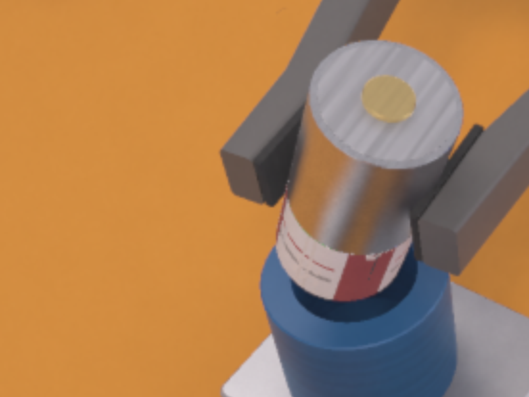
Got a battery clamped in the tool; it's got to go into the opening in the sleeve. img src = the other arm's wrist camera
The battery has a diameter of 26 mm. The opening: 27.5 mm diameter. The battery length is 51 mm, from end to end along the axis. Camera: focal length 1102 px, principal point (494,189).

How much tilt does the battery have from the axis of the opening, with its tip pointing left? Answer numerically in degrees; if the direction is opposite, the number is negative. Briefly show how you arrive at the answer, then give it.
Tip at (340,243)
50 mm back along its center line: (388,100)
If it were straight, that would be at (300,49)
The difference has a component of 74.7 px right
At about 6.0 px/mm, that's 74.7 / 6.0 = 12.5 mm
Its top leans asin(12.5 / 50) = 14° that way, so its tip points left
So: 14

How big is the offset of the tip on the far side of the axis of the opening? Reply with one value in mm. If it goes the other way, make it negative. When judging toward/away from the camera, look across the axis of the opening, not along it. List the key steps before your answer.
Tip at (340,243), opening at (354,271)
Gap along the axis ≈ 15.1 mm
Pushed straight in, it lands at (349,290)
Its miss has a component of 17.3 px towards the camera
Scale that way ≈ 3.58 px/mm
Offset = 17.3 / 3.58 = 4.8 mm
So: -4.8

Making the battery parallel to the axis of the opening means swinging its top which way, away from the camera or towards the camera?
away
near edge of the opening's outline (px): (364,320)
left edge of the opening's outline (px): (291,284)
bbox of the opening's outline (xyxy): [290, 224, 417, 322]
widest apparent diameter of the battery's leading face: 129 px
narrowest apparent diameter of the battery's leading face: 111 px
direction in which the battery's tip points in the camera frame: [-0.27, 0.51, 0.82]
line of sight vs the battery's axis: 30 degrees
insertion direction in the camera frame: [0.03, 0.69, 0.72]
